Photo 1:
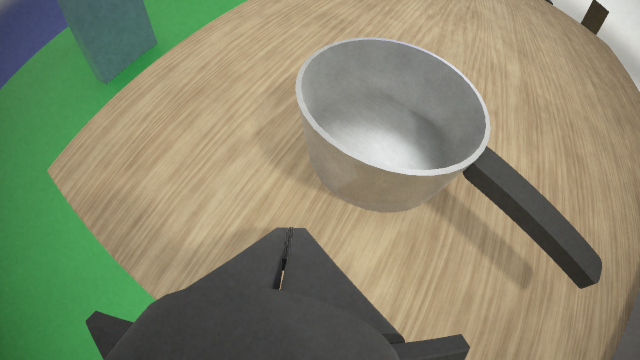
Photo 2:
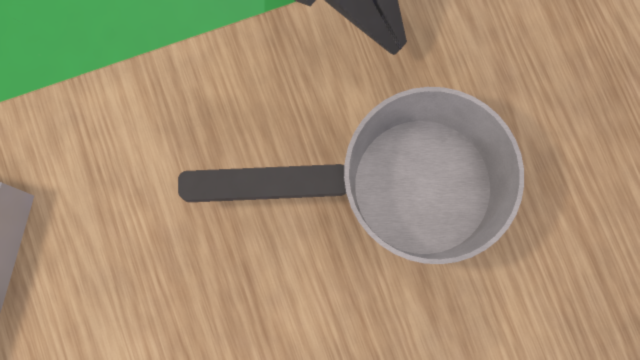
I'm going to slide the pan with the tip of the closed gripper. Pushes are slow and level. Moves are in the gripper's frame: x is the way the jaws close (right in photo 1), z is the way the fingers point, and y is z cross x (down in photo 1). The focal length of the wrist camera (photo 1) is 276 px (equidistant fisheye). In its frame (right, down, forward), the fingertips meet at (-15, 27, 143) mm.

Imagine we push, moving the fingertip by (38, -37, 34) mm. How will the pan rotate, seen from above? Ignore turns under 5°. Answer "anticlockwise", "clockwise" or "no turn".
no turn

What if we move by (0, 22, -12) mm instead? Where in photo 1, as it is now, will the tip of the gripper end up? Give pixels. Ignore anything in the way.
(290, 278)

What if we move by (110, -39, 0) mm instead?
(486, 165)
